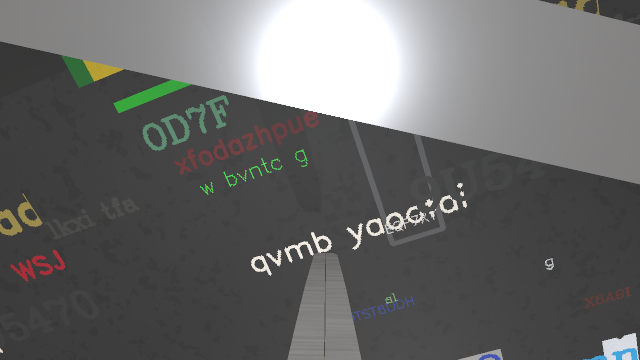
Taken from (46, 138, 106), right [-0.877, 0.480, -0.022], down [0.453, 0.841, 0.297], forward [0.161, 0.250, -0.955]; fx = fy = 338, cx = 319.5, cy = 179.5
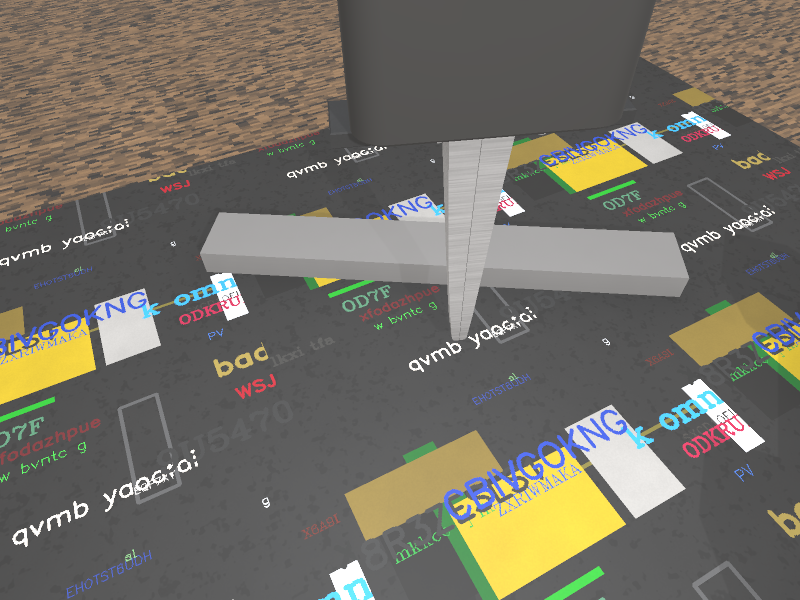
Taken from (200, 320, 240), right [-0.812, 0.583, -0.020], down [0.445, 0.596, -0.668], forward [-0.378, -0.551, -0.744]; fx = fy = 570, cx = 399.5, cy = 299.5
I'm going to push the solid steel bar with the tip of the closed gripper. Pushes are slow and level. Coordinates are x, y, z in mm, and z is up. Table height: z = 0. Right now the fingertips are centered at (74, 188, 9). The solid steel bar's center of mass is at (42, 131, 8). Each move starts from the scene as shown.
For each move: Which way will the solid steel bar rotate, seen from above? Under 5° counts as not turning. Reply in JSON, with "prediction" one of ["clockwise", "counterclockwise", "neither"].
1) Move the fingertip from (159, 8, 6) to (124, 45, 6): {"prediction": "neither"}
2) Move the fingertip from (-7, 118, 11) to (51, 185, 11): {"prediction": "clockwise"}
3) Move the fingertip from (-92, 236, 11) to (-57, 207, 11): {"prediction": "neither"}
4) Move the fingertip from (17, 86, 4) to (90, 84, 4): {"prediction": "counterclockwise"}
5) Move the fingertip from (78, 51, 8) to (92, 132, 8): {"prediction": "counterclockwise"}
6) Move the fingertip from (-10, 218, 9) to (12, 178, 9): {"prediction": "neither"}
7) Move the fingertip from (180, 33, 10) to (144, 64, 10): {"prediction": "neither"}
